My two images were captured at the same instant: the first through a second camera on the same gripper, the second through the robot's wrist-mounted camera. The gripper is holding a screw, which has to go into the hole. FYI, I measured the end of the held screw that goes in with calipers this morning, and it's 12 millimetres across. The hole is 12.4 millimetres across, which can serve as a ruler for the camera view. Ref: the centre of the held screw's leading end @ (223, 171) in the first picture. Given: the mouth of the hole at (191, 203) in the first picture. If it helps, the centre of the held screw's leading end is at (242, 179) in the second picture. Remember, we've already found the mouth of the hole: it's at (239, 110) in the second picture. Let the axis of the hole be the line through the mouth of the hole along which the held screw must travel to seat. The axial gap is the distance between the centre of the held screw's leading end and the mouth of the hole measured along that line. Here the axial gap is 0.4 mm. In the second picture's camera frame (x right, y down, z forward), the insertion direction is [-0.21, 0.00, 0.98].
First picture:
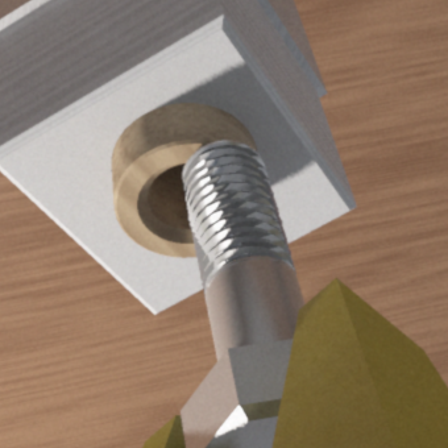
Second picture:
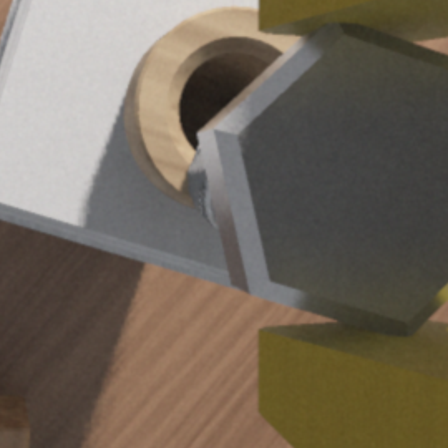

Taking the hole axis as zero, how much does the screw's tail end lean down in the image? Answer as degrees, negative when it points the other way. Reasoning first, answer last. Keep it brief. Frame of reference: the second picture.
Tip at (242, 179)
30 mm back along its center line: (309, 179)
If it were straight, that would be at (325, 179)
The difference has a component of 0.3 px down in the image
At about 12.63 px/mm, that's 0.3 / 12.63 = 0.0 mm
Its tail end leans asin(0.0 / 30) = 0° that way
So: 0
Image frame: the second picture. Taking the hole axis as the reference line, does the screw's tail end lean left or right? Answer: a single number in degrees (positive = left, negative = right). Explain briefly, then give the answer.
Tip at (242, 179)
30 mm back along its center line: (309, 179)
If it were straight, that would be at (325, 179)
The difference has a component of 15.5 px left
At about 12.15 px/mm, that's 15.5 / 12.15 = 1.3 mm
Its tail end leans asin(1.3 / 30) = 2° that way, so its tip points right
So: 2
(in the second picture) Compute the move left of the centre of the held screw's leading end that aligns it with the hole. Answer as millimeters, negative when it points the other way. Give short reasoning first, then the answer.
Tip at (242, 179), hole at (239, 110)
Gap along the axis ≈ 0.4 mm
Pushed straight in, it lands at (242, 179)
Its miss has a component of 3.0 px right
Scale that way ≈ 9.33 px/mm
Offset = 3.0 / 9.33 = 0.3 mm
So: 0.3
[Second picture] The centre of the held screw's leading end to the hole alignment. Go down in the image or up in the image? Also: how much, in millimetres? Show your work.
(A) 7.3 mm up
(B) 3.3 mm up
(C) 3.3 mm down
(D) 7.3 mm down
Tip at (242, 179), hole at (239, 110)
Gap along the axis ≈ 0.4 mm
Pushed straight in, it lands at (242, 179)
Its miss has a component of 69.3 px down in the image
Scale that way ≈ 9.55 px/mm
Offset = 69.3 / 9.55 = 7.3 mm
So: A
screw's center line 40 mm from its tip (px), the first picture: (278, 397)
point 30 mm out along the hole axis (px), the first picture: (215, 360)
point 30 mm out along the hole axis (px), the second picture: (319, 88)
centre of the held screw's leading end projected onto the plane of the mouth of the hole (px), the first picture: (223, 170)
